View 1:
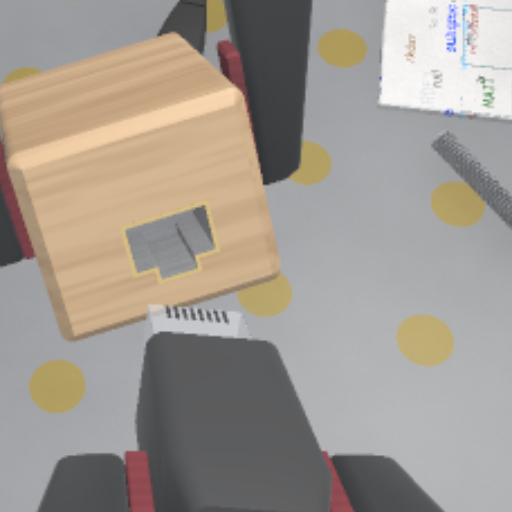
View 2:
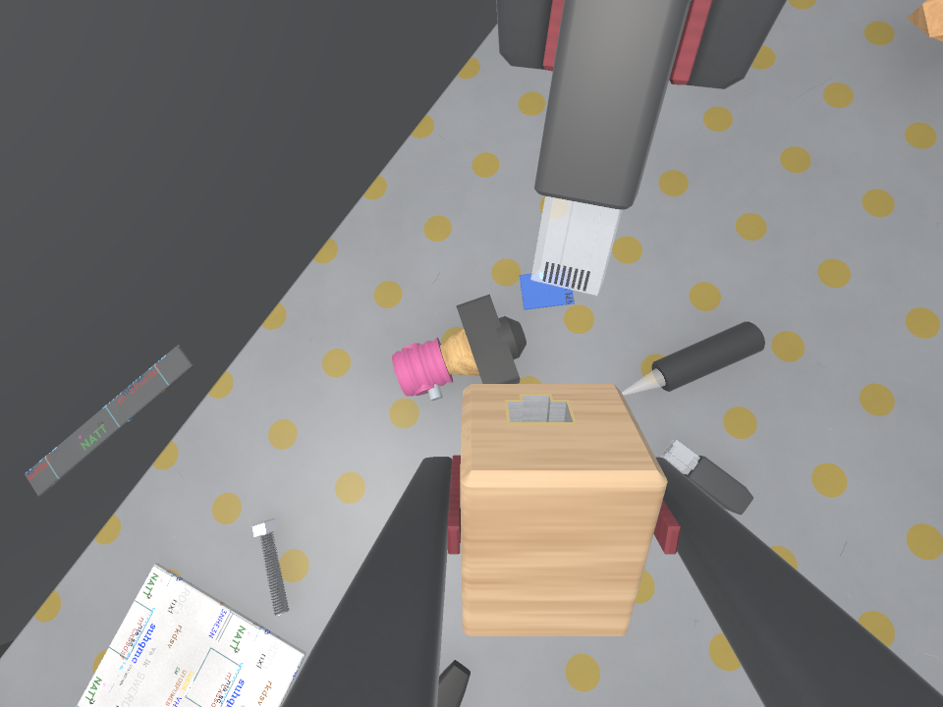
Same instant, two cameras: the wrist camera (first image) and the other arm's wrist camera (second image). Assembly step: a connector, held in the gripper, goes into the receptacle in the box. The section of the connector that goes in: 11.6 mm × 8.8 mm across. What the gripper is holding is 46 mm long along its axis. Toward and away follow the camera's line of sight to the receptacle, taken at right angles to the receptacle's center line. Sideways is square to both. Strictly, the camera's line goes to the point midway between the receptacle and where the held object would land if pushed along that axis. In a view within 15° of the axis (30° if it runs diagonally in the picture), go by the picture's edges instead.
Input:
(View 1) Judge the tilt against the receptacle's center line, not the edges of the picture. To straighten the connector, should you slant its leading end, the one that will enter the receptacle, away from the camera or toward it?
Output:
toward

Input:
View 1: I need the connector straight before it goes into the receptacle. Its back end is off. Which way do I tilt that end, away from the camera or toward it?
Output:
Away from the camera.

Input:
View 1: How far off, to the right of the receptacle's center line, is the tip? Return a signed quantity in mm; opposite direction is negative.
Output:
-3

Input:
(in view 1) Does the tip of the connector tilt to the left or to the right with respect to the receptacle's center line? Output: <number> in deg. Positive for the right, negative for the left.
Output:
5

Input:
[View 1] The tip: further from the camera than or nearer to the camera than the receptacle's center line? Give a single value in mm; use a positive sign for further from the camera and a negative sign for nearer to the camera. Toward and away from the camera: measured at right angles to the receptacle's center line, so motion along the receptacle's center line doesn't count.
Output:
0

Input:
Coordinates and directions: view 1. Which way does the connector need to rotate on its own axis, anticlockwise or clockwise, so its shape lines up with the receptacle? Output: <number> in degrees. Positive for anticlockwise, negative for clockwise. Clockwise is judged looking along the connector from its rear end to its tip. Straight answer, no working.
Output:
22

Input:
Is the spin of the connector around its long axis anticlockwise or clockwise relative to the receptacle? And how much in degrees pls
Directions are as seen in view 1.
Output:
clockwise, 22°
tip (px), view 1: (191, 331)
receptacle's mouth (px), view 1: (170, 239)
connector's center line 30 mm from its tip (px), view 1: (224, 458)
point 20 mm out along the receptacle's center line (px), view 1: (200, 295)
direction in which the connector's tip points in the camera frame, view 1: [-0.02, -0.35, 0.93]
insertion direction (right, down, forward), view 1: [-0.13, -0.38, 0.91]
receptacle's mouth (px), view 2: (539, 411)
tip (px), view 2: (567, 282)
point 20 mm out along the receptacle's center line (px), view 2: (546, 321)
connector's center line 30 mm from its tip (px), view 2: (610, 86)
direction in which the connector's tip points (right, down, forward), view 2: [-0.09, 0.85, 0.53]
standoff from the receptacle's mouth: 27 mm
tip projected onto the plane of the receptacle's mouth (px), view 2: (554, 409)
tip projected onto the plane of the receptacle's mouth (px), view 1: (151, 250)

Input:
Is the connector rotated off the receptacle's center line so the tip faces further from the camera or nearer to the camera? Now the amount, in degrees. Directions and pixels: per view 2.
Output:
further, 2°

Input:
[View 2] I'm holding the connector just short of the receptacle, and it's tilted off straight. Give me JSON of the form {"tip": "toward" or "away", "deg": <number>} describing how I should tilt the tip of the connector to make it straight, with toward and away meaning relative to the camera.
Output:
{"tip": "toward", "deg": 2}
